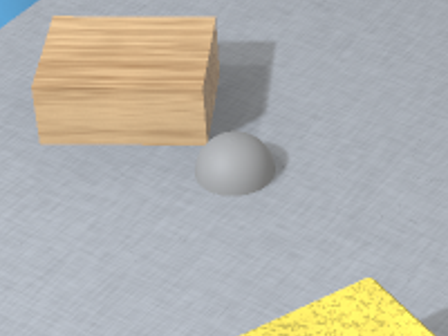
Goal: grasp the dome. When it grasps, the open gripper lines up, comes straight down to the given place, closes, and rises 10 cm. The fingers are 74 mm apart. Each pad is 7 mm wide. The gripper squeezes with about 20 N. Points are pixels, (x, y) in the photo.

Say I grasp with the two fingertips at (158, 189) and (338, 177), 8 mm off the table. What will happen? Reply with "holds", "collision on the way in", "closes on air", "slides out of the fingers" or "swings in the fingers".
closes on air
